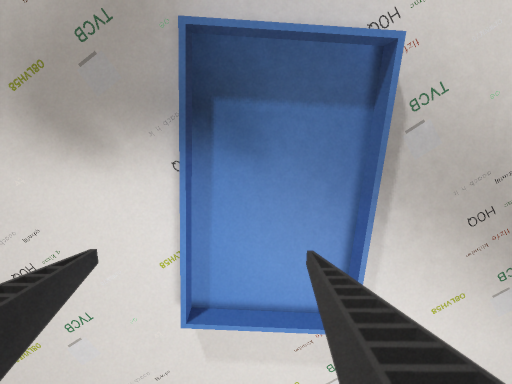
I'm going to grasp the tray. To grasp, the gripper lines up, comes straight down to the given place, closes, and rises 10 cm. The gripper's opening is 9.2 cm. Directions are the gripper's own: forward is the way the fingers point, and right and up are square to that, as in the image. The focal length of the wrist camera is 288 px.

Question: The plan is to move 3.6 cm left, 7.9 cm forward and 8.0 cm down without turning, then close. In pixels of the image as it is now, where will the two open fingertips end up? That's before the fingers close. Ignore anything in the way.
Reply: (117, 302) and (236, 302)

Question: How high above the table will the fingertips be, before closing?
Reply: 0.8 cm

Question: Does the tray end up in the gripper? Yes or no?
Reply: Yes

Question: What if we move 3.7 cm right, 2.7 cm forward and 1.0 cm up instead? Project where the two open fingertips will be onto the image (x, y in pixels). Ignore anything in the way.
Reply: (193, 214) and (368, 216)

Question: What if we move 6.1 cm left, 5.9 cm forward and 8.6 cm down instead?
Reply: (69, 327) and (198, 328)
